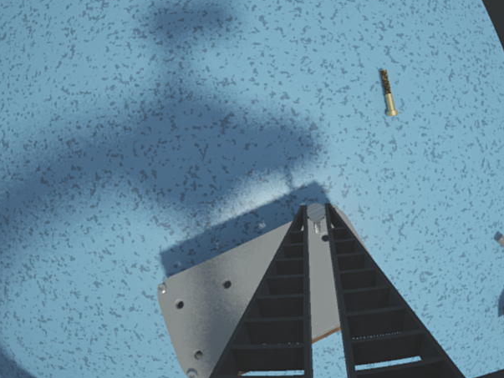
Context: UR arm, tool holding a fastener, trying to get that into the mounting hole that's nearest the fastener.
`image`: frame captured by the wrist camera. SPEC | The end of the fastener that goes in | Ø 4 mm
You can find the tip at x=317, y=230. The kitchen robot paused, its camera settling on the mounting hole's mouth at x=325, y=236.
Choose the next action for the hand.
Shift the fastener 4.2 mm to the right. Then slide it straight in.
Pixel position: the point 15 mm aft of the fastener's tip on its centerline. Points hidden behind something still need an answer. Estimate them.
x=316, y=220
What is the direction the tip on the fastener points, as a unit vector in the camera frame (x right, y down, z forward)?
[0.03, 0.51, 0.86]
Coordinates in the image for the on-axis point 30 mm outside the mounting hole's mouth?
x=323, y=216
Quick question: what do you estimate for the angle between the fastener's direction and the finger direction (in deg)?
49
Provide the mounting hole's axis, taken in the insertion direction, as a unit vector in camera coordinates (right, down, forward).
[0.05, 0.54, 0.84]
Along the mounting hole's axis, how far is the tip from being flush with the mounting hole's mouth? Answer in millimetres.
12.1 mm
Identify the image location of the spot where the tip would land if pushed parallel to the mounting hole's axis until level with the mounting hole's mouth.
x=318, y=237
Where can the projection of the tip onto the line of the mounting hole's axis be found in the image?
x=324, y=229
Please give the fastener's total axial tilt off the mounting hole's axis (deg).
2
